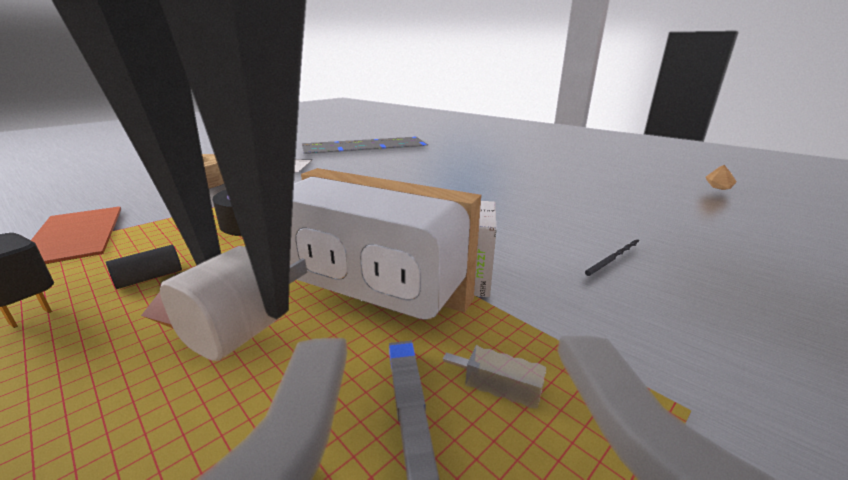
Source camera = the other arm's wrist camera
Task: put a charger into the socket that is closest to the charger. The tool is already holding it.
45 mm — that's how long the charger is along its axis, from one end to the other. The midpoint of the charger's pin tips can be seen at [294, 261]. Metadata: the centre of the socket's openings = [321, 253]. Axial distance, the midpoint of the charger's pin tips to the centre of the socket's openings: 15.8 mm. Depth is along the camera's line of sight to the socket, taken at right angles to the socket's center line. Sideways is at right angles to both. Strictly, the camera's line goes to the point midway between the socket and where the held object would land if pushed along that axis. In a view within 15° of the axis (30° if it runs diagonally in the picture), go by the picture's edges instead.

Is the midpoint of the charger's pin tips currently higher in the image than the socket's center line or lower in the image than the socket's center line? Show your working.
Tip at [294, 261], socket at [321, 253]
Gap along the axis ≈ 15.8 mm
Pushed straight in, it lands at [319, 245]
Its miss has a component of 7.6 px up in the image
Scale that way ≈ 2.27 px/mm
Offset = 7.6 / 2.27 = 3.3 mm
So: higher

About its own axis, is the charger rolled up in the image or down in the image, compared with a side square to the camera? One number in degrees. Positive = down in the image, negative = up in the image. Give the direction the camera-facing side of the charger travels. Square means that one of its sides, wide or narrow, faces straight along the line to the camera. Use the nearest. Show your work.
Across its tip, its midline runs from [292, 254] to [295, 268]
Square to the camera, that would run from [290, 254] to [298, 268]
So it's rolled about 33° down in the image
So: 33

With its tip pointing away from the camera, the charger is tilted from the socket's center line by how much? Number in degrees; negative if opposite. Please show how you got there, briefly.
If it were straight, the charger would be seen about 53° from end-on
It's seen about 57° from end-on
Its tail end leans 57 - 53 = 4° away from the camera, so its tip points towards the camera
So: -4

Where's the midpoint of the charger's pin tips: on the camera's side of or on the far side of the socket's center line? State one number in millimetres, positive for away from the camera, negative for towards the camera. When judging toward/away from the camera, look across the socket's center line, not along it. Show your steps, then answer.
Tip at [294, 261], socket at [321, 253]
Gap along the axis ≈ 15.8 mm
Pushed straight in, it lands at [319, 245]
Its miss has a component of 3.4 px towards the camera
Scale that way ≈ 1.52 px/mm
Offset = 3.4 / 1.52 = 2.2 mm
So: -2.2
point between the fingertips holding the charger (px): [246, 301]
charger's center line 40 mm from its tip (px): [202, 314]
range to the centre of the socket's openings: 18.1 cm
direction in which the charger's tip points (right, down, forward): [0.50, -0.40, 0.77]
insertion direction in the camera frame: [0.44, -0.39, 0.81]
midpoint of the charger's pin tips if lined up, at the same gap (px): [296, 270]
